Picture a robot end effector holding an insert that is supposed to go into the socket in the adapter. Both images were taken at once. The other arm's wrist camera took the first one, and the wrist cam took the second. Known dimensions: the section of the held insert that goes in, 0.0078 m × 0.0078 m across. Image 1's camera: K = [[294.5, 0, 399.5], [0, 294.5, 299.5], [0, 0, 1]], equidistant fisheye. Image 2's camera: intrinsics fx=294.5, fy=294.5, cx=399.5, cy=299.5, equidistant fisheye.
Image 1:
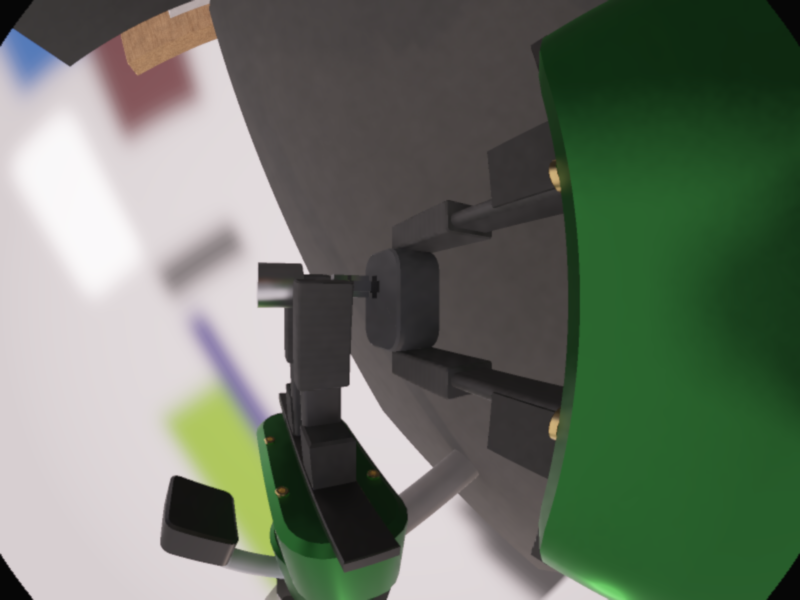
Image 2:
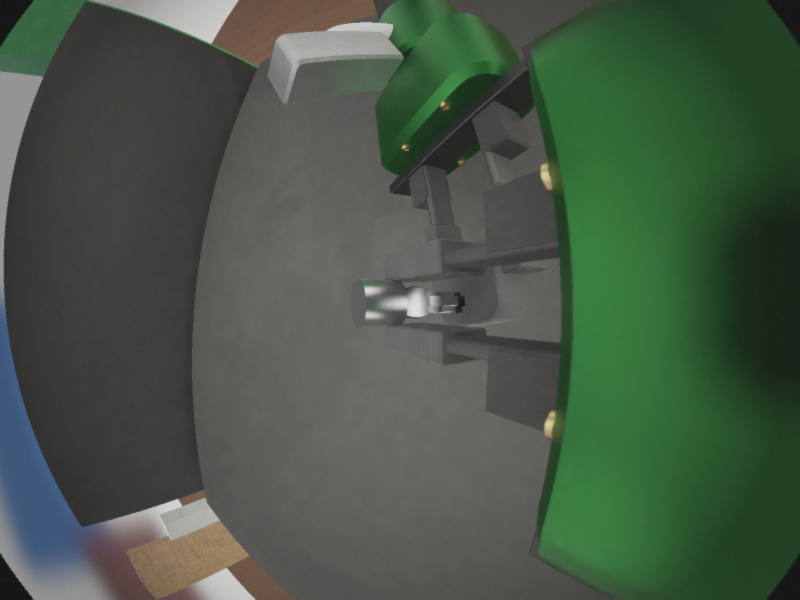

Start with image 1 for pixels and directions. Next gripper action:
It's lined up and straight, so slide it straight in.
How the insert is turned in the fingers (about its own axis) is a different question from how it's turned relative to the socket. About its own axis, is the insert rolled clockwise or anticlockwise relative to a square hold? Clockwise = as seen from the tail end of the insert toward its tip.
anticlockwise
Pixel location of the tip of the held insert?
(367, 286)
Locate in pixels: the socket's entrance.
(374, 286)
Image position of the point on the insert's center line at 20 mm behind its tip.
(312, 285)
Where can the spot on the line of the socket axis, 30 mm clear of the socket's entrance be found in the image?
(292, 285)
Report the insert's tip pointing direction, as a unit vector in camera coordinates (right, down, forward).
[0.87, 0.00, 0.49]
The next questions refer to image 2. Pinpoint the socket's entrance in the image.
(458, 302)
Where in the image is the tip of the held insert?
(452, 302)
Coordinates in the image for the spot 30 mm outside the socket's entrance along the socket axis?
(390, 303)
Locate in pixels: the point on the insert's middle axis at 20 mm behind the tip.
(408, 302)
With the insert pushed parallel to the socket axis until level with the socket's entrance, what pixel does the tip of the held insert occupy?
(457, 302)
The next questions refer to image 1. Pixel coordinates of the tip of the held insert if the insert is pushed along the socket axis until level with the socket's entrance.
(374, 286)
